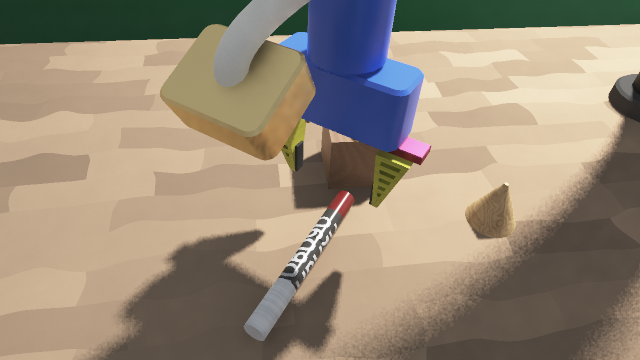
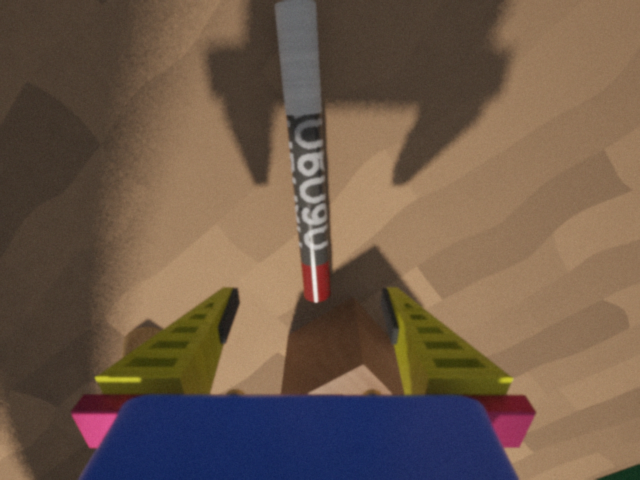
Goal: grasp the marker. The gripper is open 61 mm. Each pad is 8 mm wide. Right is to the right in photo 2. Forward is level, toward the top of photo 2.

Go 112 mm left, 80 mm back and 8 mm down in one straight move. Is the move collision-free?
Yes
